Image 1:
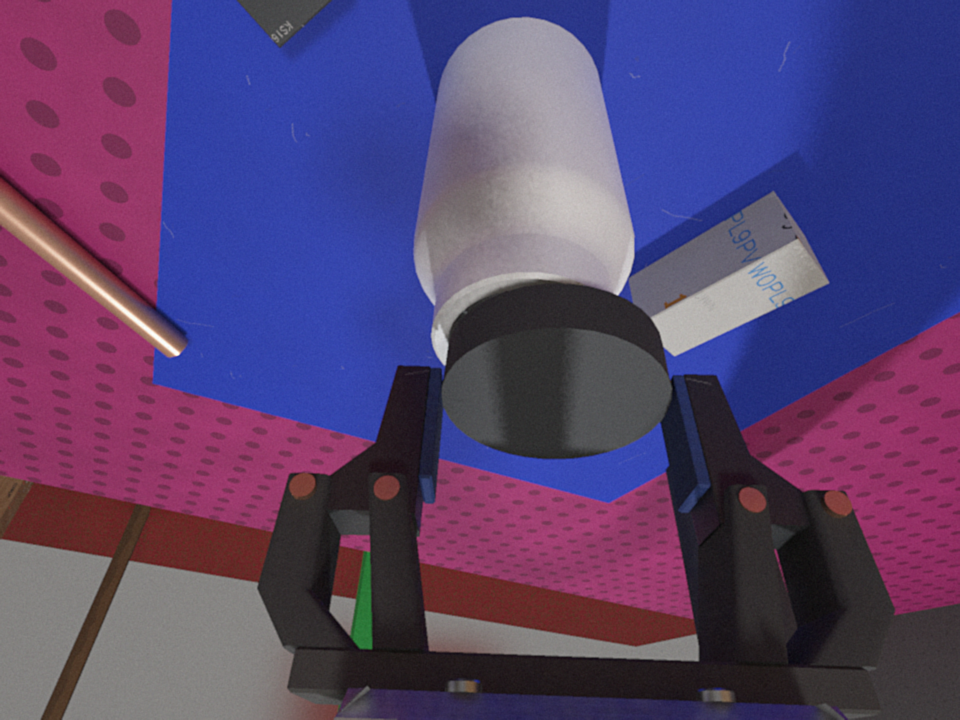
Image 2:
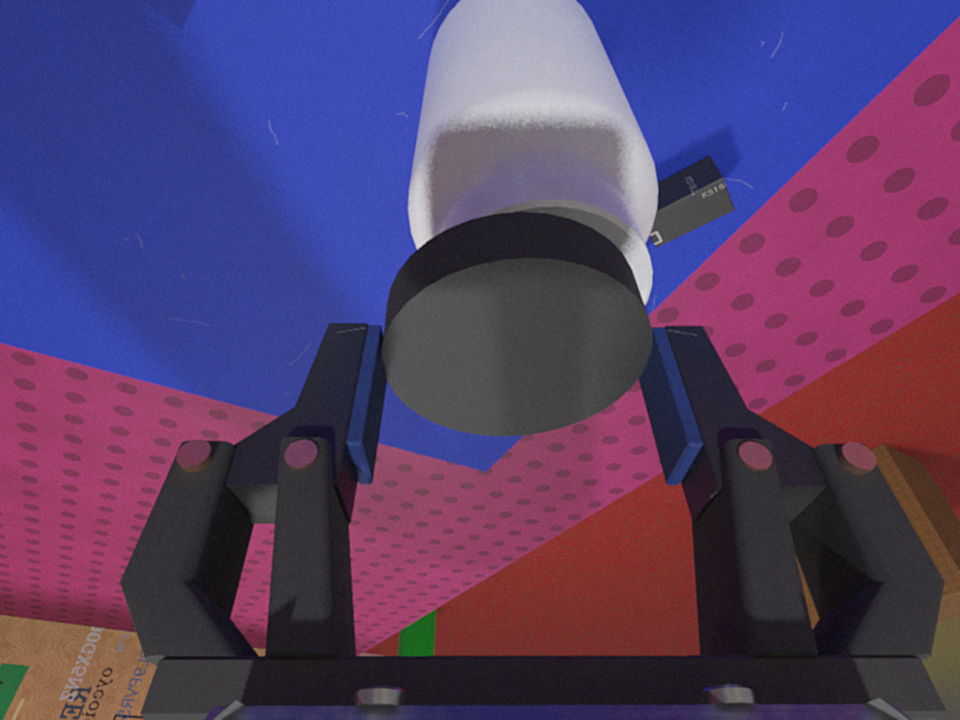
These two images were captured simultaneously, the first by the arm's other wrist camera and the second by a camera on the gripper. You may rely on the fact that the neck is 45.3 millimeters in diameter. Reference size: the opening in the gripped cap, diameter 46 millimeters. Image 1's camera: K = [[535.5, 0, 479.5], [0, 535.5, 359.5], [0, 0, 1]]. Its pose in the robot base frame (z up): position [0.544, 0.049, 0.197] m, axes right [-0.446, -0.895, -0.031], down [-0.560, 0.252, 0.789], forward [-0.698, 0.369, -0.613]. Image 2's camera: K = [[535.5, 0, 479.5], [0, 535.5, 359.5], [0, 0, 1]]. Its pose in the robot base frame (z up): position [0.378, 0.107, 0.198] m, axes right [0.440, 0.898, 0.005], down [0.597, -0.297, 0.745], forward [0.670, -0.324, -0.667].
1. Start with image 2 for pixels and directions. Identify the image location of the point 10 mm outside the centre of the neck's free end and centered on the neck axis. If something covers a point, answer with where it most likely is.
(545,332)
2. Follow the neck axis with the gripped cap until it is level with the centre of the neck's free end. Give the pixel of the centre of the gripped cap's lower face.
(510,299)
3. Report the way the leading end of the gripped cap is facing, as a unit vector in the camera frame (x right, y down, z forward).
[-0.04, -0.76, 0.65]
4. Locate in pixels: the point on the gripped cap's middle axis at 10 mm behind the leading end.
(515,354)
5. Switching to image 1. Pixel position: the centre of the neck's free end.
(524,344)
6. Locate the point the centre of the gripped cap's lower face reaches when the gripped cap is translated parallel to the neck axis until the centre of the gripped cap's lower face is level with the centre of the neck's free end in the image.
(551,343)
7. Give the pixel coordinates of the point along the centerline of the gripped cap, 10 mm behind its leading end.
(553,395)
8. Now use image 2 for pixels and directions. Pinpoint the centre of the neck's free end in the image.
(541,298)
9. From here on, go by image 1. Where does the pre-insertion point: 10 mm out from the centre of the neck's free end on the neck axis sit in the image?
(525,377)
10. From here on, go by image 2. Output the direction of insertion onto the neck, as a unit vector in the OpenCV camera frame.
[-0.01, -0.74, 0.67]
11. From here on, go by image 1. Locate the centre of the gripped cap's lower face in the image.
(552,360)
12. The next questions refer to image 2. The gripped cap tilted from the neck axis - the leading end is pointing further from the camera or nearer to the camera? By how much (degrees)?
Nearer, 2 degrees
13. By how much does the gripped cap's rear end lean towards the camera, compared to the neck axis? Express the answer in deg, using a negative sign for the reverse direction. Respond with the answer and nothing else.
-2
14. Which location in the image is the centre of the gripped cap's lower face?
(511,317)
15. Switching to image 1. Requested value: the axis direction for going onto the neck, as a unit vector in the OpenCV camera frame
[0.03, -0.79, 0.61]
